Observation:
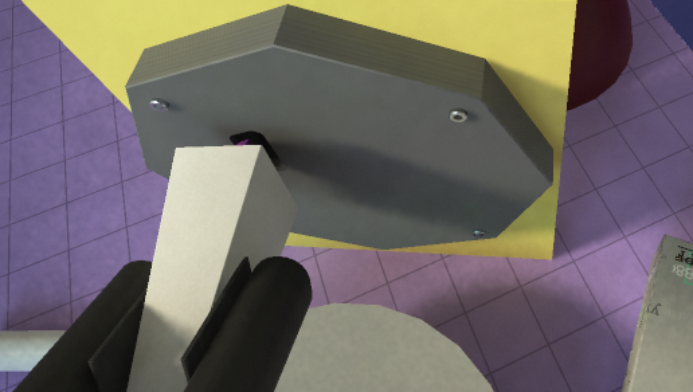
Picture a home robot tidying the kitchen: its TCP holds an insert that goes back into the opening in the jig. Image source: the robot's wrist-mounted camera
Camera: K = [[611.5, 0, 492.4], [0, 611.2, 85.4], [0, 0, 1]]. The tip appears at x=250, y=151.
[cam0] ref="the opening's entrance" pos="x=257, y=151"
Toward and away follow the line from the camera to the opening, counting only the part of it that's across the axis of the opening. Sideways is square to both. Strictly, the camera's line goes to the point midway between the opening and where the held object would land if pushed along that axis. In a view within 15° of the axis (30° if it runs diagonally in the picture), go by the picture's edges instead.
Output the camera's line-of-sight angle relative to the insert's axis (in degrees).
58
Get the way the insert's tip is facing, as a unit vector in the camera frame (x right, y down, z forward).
[-0.01, -0.76, 0.65]
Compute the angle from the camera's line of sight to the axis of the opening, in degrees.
65
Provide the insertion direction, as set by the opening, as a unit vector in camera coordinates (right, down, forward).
[0.07, -0.82, 0.57]
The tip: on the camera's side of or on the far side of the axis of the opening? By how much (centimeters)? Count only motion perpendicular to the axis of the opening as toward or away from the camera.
0.11 cm to the camera's side
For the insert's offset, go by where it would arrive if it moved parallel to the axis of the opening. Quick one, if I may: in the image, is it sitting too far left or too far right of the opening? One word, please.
left
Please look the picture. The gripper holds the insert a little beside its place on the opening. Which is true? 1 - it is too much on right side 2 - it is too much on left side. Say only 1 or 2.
2
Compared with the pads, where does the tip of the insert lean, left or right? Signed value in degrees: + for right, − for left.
0
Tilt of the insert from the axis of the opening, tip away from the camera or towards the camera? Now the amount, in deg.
7° away
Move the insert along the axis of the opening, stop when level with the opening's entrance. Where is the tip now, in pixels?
x=251, y=148
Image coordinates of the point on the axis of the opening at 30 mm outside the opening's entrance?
x=219, y=267
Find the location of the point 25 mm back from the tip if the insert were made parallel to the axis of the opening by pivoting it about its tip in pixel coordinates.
x=218, y=246
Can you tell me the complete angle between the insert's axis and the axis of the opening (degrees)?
7
